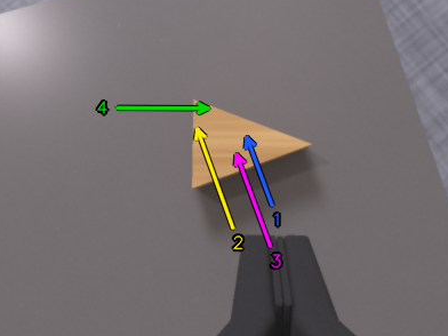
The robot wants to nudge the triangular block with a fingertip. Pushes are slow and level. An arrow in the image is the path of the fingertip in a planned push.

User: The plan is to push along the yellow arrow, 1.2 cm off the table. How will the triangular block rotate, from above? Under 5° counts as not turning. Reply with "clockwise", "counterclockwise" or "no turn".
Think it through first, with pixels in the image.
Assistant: The push goes from (232, 227) to (197, 129).
In the image, it goes mostly up.
The center of mass is at (232, 145).
The push's line passes left of the center of mass.
Pushing up, left of the center of mass, turns it clockwise.
Answer: clockwise
